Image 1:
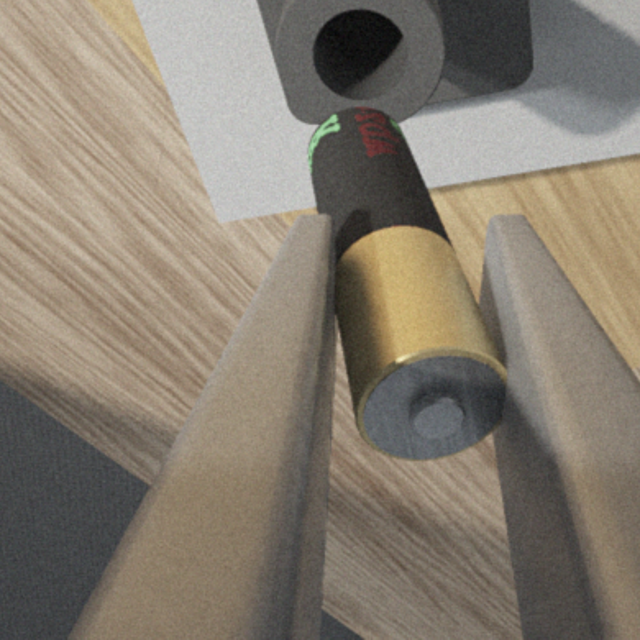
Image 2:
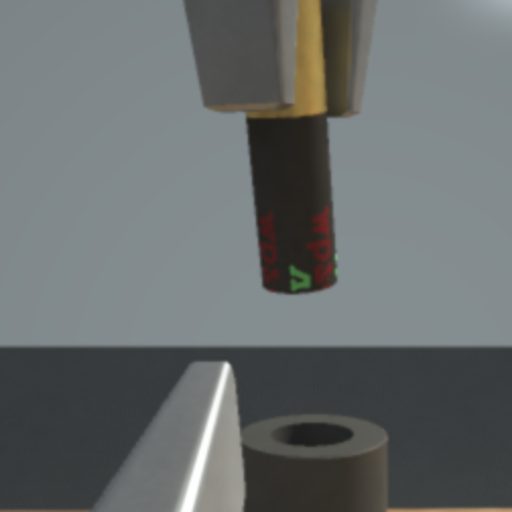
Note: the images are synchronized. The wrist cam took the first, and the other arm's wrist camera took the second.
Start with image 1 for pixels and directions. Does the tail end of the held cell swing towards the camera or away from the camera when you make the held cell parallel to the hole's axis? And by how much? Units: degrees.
Away, 3°

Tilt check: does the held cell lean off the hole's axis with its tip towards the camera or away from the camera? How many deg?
Away, 3°

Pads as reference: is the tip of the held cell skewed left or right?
Left

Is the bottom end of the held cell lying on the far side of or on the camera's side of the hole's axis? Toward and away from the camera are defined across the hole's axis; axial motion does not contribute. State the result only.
Far side

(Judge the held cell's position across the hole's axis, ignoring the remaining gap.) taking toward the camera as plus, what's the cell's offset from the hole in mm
-2 mm

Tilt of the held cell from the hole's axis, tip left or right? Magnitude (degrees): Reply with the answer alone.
Left, 9°

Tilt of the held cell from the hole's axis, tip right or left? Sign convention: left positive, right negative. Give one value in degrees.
9
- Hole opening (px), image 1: x=360, y=56
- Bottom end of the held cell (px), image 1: x=357, y=152
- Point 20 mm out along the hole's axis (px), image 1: x=357, y=108
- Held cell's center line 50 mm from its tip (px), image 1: x=435, y=410
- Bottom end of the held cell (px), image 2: x=300, y=284
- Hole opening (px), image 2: x=312, y=433
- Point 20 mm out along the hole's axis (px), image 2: x=311, y=333
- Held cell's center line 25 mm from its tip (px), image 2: x=289, y=148
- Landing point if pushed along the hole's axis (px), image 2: x=302, y=432
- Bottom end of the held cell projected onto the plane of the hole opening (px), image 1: x=360, y=69

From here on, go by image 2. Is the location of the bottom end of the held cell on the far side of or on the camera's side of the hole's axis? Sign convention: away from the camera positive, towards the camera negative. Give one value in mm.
1

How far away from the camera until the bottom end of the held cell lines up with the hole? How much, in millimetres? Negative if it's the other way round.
-1
